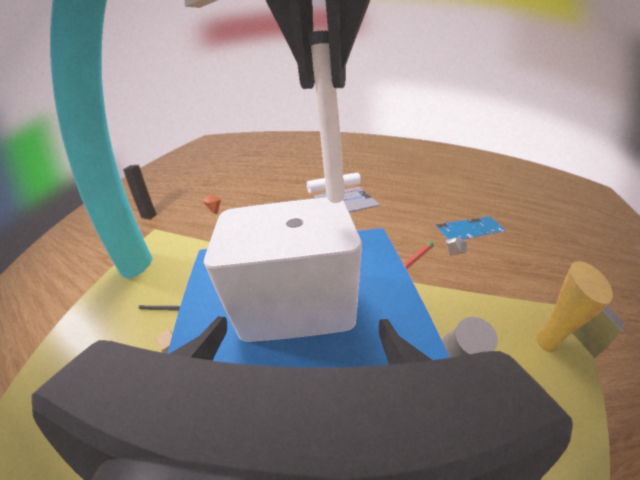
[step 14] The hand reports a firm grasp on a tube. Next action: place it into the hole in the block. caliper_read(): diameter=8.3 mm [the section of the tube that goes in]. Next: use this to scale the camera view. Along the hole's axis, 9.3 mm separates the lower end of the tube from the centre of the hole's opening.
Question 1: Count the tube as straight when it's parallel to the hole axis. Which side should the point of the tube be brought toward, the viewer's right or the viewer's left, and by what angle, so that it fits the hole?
The viewer's left, 2°

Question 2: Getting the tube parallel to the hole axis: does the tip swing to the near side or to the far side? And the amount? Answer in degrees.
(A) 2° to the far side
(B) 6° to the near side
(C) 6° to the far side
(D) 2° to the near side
C

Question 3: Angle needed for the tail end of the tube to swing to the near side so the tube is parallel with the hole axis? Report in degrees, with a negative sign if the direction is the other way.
+6
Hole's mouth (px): x=294, y=222
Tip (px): x=336, y=202
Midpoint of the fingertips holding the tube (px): x=323, y=88
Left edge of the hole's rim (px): x=285, y=223
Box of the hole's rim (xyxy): [285, 218, 303, 228]
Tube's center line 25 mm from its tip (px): x=331, y=148
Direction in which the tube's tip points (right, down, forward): [0.10, 0.86, 0.51]
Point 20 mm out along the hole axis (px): x=290, y=184
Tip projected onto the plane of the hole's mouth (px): x=336, y=219
